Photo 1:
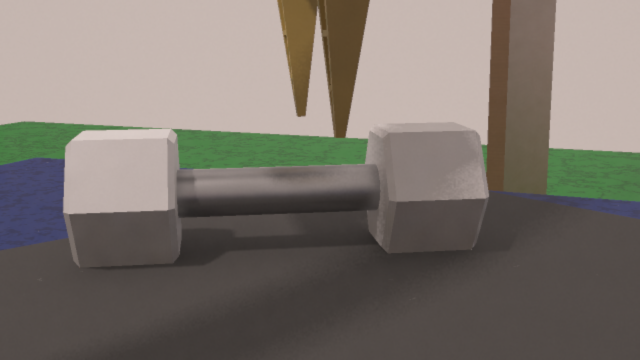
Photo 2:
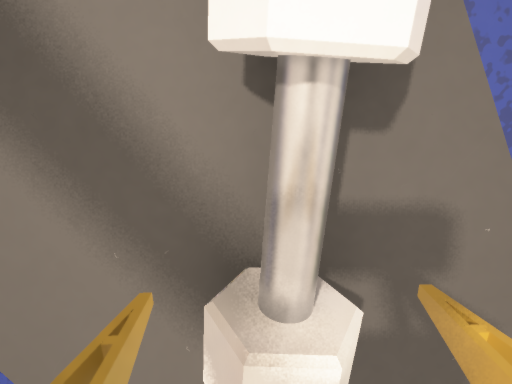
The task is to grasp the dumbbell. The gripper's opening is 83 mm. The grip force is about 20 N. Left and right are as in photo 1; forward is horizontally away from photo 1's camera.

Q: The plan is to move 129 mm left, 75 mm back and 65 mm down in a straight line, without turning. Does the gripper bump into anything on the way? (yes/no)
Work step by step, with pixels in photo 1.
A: Path of the gripper's tip: (318, 125) to (7, 306)
Height above the table: 64 mm to -2 mm
After 72 mm, a finger hits the dumbbell at (185, 180).
Answer: yes
